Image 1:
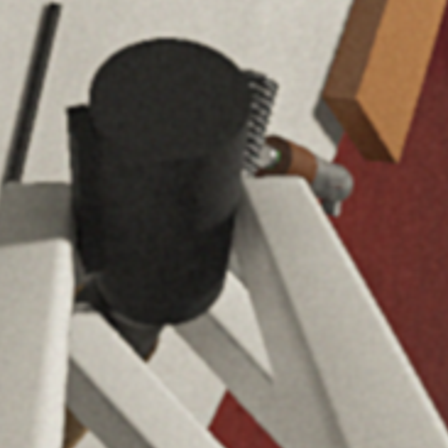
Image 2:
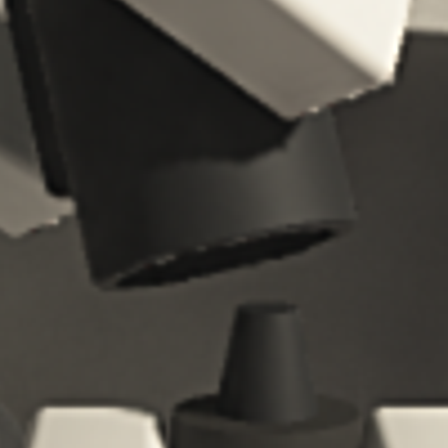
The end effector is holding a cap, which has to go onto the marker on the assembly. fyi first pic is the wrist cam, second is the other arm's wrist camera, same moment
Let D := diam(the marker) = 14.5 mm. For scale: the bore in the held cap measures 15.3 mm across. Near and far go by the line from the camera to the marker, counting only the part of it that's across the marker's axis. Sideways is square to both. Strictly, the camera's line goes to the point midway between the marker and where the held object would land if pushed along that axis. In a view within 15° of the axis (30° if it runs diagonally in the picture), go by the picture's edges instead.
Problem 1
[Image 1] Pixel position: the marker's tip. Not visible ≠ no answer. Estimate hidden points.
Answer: (155, 264)
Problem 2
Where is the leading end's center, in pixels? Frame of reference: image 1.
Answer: (161, 270)
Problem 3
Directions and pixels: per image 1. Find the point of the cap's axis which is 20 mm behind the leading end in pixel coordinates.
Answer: (165, 183)
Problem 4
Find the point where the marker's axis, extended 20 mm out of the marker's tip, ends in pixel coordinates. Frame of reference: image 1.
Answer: (212, 186)
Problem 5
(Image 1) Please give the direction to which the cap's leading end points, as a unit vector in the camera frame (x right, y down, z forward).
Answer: [-0.01, 0.59, 0.81]
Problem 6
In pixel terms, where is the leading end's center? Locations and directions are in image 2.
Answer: (226, 258)
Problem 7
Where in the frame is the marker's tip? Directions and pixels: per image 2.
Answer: (267, 307)
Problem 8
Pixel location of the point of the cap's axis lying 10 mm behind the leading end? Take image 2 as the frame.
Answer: (192, 115)
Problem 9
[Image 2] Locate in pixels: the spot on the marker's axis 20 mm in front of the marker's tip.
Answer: (269, 13)
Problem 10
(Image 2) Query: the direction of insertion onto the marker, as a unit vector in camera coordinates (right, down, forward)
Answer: [0.00, 0.97, 0.24]
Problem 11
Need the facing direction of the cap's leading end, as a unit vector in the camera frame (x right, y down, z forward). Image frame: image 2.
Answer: [0.23, 0.97, -0.03]
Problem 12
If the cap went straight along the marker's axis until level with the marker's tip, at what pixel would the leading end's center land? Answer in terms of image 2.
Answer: (226, 311)
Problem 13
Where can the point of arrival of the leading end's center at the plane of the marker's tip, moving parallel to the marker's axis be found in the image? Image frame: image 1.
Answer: (151, 283)
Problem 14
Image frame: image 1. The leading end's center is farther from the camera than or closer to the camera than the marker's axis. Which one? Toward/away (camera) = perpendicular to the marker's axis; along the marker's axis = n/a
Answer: closer
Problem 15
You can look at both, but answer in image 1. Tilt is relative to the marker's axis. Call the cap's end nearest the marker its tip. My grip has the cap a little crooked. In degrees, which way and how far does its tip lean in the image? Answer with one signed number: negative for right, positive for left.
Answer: -17°
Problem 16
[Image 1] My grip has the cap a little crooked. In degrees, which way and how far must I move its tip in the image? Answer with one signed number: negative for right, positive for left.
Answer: 17°
